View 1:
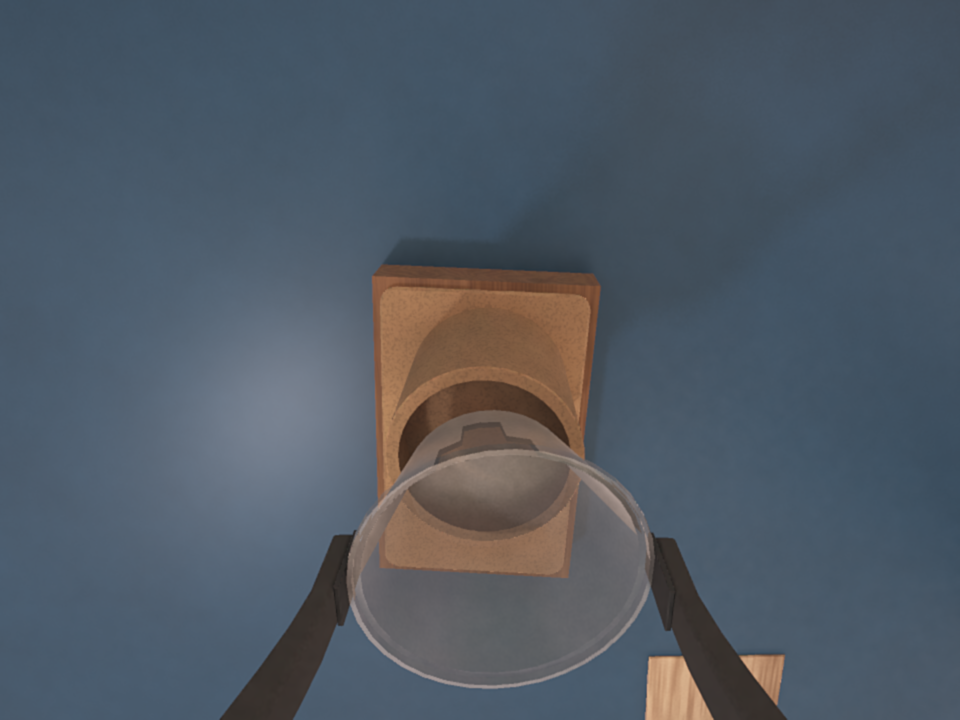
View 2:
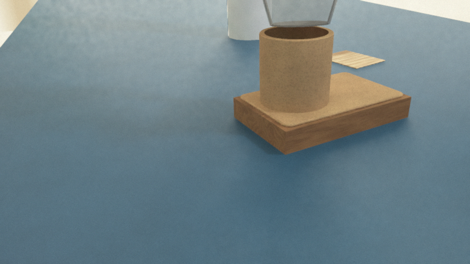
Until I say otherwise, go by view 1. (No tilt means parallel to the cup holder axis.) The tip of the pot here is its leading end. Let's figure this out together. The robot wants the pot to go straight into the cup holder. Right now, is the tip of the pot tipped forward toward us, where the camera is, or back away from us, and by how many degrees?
Forward toward us, 3 degrees.
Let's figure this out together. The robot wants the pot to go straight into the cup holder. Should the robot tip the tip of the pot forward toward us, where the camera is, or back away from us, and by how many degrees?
Back away from us, 3 degrees.
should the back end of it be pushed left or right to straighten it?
left
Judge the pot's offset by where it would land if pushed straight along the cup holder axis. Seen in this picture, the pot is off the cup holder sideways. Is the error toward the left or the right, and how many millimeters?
Toward the right, 1.4 mm
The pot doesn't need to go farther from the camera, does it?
No, it doesn't.
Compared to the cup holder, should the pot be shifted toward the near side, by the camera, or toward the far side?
Toward the near side, 3.8 mm.
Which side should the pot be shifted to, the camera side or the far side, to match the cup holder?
The camera side, 3.8 mm.
